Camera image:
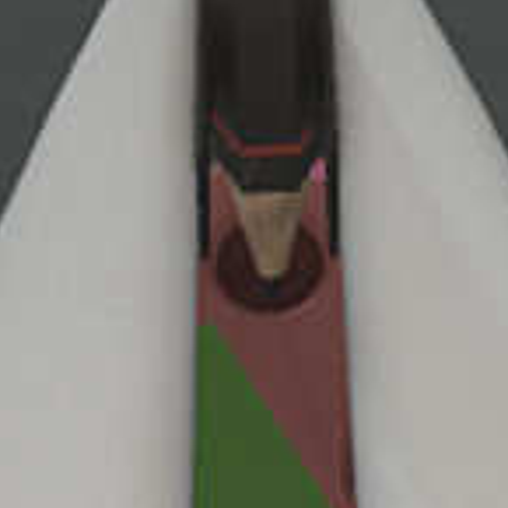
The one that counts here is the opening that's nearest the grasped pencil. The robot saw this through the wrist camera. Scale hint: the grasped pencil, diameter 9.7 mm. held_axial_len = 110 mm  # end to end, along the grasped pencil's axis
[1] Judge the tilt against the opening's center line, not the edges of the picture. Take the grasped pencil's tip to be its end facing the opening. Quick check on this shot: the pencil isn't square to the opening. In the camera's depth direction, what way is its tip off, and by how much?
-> Toward the camera, 5°
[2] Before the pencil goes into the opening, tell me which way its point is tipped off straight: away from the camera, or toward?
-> Toward
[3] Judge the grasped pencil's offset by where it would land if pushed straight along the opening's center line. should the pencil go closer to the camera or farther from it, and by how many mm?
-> farther from the camera, 4.6 mm
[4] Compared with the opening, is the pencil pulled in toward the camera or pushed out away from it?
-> Pulled in
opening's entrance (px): [269, 257]
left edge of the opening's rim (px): [215, 259]
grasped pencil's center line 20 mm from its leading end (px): [268, 169]
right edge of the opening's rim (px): [324, 256]
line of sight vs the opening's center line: 29°
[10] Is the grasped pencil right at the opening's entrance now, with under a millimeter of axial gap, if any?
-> yes
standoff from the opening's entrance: 0.5 mm
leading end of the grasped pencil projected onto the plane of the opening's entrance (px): [273, 301]
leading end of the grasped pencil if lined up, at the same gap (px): [269, 255]
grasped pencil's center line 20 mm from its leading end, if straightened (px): [270, 187]
